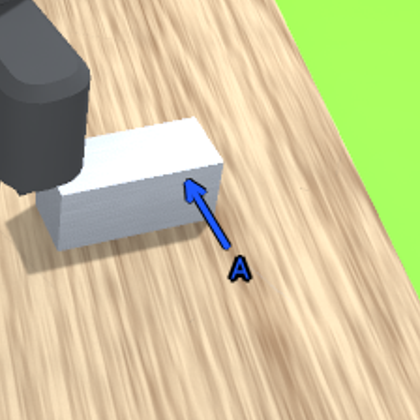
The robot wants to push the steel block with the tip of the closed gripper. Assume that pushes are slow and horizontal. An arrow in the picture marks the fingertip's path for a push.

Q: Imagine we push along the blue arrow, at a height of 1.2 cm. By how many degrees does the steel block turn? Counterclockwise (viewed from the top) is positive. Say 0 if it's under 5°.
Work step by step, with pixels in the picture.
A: The push goes from (226, 246) to (188, 183).
In the picture, it goes mostly up.
The center of mass is at (127, 183). Projected to the push's height, it's at (126, 190).
The push's line passes right of the center of mass.
Pushing up, right of the center of mass, turns it counterclockwise.
Answer: 31
